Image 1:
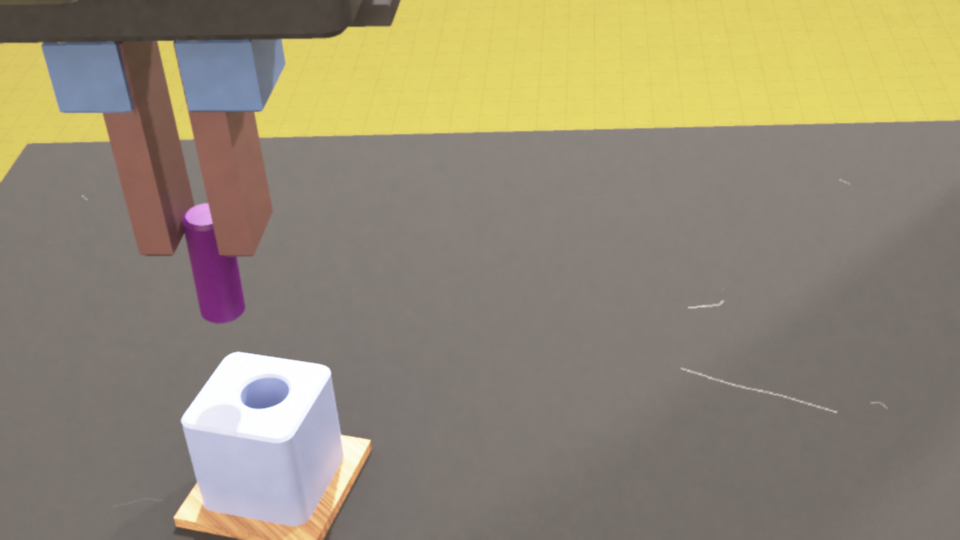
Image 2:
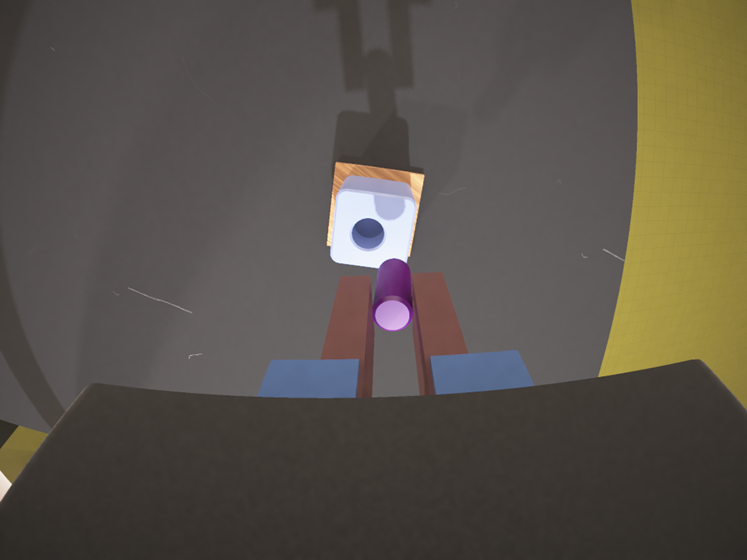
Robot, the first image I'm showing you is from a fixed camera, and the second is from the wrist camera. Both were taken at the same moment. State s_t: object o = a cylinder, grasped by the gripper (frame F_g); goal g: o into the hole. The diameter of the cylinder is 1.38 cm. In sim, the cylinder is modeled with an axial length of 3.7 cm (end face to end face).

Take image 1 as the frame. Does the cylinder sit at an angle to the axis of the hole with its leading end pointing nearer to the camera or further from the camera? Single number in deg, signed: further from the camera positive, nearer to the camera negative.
2
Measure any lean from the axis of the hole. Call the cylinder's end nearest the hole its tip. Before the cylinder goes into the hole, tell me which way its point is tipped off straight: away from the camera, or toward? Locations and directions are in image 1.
Away
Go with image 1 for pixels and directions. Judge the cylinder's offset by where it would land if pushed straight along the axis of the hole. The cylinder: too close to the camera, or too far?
Too far
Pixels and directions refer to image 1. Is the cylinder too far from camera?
Yes
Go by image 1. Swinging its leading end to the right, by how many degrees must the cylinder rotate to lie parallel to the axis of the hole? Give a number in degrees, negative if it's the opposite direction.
2
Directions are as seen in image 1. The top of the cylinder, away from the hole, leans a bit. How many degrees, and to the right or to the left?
2° to the right
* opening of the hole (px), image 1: (264, 390)
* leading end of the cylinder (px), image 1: (223, 312)
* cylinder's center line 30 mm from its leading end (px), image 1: (208, 232)
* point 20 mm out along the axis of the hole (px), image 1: (253, 340)
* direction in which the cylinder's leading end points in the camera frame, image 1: [0.03, 0.80, 0.60]
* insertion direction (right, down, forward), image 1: [0.07, 0.81, 0.58]
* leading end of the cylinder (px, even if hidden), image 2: (394, 272)
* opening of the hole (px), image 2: (367, 234)
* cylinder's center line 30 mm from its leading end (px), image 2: (392, 306)
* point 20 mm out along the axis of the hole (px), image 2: (366, 249)
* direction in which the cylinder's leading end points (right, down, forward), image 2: [0.06, -0.40, 0.91]
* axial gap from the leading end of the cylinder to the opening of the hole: 23.6 mm
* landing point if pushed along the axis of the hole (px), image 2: (392, 251)
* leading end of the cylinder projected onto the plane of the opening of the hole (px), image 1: (236, 370)
